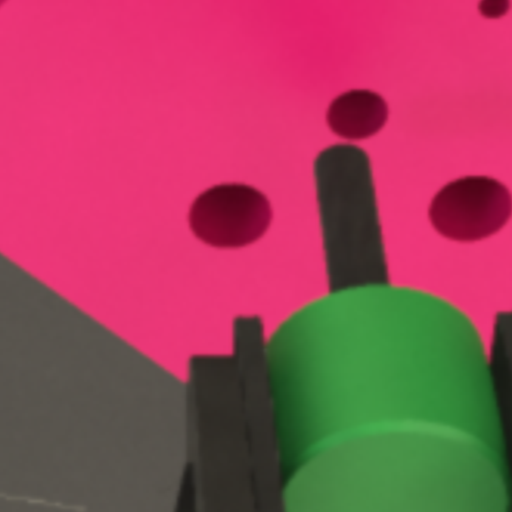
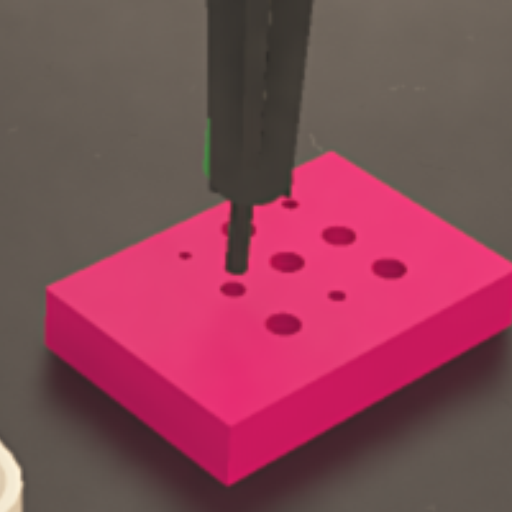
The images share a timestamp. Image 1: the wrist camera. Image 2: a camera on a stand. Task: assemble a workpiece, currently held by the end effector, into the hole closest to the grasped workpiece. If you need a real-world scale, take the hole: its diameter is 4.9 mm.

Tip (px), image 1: (341, 165)
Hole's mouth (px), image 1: (357, 114)
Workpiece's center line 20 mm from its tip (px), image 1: (368, 348)
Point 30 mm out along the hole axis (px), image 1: (409, 374)
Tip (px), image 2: (236, 268)
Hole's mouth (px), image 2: (233, 289)
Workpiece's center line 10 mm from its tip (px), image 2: (240, 224)
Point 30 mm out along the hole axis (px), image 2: (240, 153)
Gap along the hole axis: 6 mm
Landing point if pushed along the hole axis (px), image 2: (234, 295)
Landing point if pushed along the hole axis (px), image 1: (333, 119)
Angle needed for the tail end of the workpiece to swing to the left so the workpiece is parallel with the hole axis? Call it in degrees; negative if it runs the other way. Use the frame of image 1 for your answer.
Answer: -1
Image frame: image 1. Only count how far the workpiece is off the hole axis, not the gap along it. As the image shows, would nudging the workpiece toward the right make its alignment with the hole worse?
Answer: No
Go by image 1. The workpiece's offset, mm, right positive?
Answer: -2 mm
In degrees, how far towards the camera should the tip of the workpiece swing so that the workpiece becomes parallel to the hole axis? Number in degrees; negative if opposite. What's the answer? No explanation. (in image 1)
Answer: -2
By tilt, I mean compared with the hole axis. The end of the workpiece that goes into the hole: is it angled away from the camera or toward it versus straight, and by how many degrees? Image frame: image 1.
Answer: Toward the camera, 2°
